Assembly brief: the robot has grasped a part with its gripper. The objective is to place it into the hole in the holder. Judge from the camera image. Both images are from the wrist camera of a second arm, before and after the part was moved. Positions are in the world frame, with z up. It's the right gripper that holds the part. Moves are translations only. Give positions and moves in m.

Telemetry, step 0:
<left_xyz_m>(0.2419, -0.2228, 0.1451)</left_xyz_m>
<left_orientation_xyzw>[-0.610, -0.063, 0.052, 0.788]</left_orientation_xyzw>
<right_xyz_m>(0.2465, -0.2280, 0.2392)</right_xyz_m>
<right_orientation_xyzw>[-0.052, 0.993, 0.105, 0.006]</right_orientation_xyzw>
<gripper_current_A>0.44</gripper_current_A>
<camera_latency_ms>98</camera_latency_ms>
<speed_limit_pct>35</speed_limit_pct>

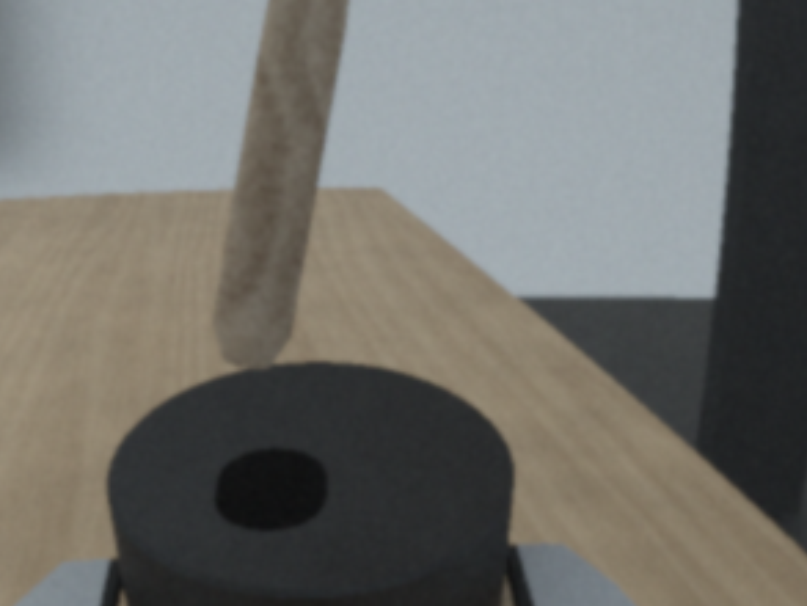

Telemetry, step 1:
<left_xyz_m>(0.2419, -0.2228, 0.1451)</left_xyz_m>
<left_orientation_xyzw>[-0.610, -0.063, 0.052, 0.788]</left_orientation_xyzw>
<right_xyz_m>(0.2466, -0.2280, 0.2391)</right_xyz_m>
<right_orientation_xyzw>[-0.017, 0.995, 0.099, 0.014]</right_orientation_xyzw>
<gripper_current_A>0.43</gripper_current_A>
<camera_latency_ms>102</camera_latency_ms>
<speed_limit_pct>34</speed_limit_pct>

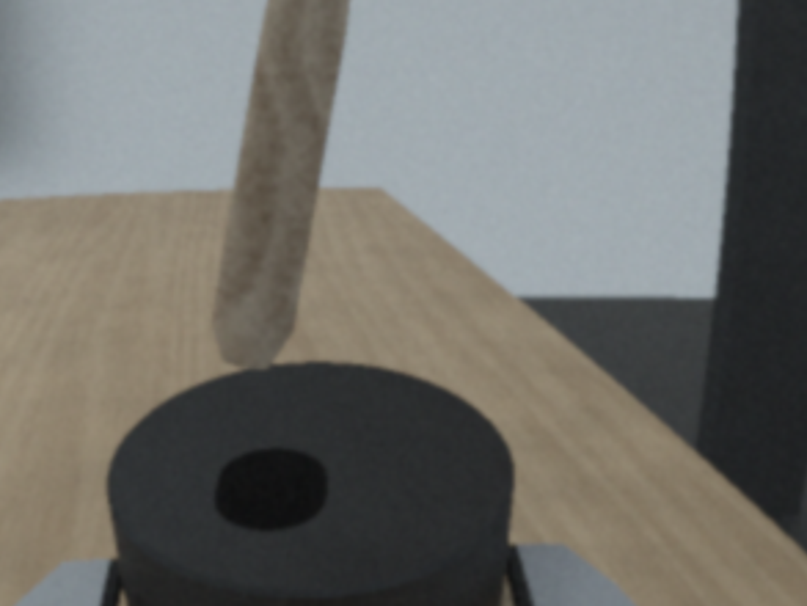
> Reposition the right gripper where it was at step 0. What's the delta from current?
(-0.0001, 0.0000, 0.0001)
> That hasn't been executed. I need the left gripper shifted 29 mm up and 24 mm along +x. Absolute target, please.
(0.2659, -0.2228, 0.1741)
